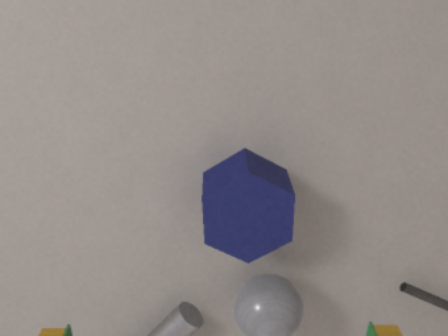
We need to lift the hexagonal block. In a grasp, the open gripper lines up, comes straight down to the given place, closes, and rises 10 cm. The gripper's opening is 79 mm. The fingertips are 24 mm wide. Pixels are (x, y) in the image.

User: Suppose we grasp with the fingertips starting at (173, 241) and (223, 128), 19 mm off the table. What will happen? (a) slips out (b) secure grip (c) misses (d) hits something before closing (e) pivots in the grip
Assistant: a
